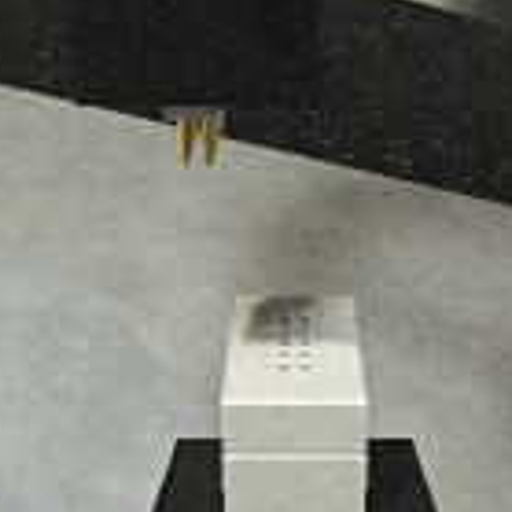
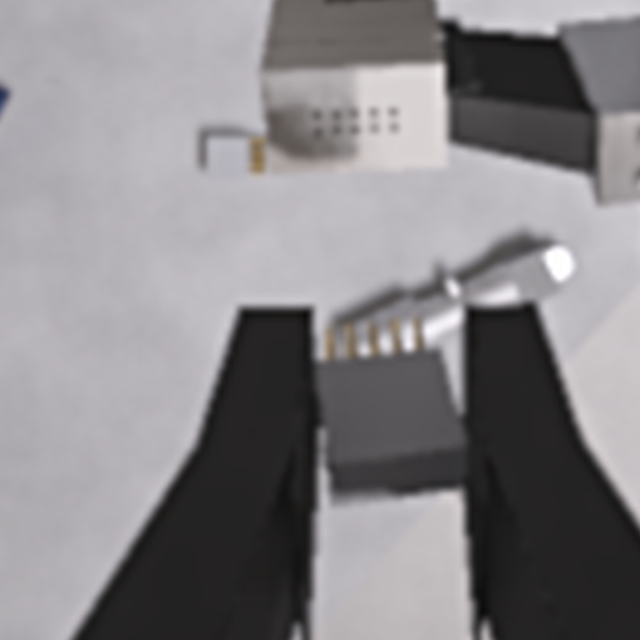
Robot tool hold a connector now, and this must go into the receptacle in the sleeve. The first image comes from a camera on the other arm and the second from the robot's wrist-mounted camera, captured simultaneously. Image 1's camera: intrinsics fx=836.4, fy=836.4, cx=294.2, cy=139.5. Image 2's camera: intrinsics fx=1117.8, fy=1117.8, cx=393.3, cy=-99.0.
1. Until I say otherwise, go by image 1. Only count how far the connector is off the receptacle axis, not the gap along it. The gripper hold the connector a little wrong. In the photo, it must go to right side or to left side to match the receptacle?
Right side
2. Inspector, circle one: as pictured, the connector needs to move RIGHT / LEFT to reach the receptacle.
Right
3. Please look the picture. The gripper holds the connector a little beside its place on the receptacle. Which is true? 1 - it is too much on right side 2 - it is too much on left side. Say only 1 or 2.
2
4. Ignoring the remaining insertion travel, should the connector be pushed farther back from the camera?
Yes.
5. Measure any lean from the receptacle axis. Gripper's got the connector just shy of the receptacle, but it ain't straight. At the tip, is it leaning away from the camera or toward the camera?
Away
